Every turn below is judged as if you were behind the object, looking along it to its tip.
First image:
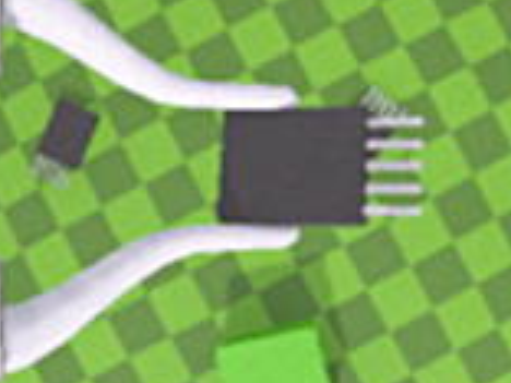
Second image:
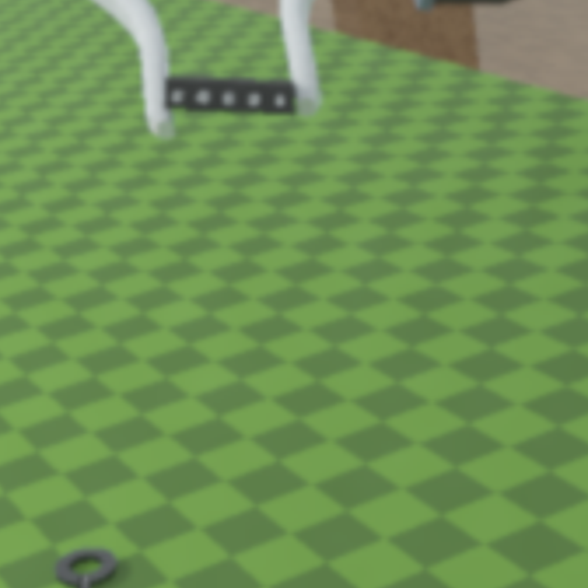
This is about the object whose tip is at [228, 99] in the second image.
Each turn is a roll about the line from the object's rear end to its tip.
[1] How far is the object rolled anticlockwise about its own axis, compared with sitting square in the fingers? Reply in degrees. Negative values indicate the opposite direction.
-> 12
